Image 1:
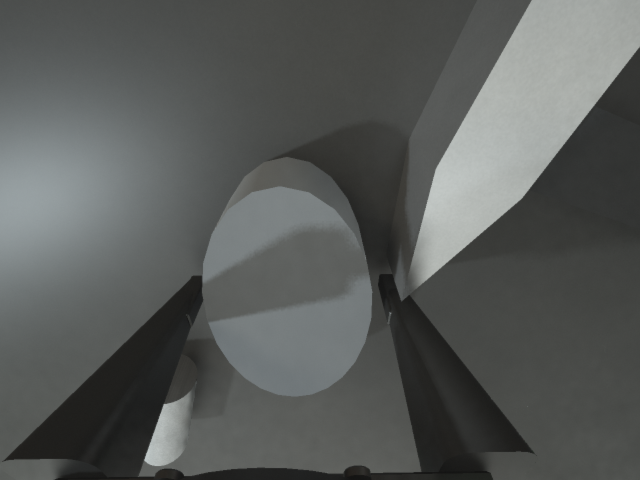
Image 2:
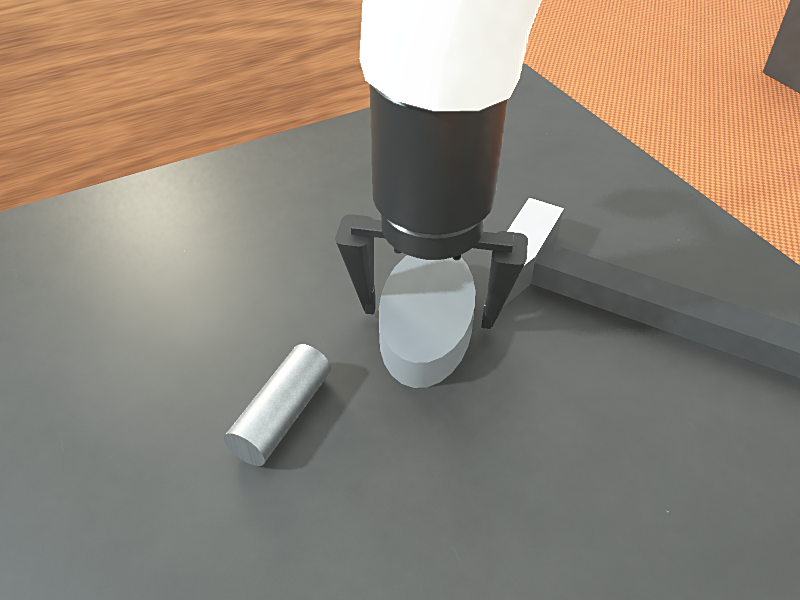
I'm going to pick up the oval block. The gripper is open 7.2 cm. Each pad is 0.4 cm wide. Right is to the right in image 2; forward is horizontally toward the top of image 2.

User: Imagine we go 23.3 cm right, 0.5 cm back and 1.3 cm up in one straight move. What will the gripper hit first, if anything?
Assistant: The oval block
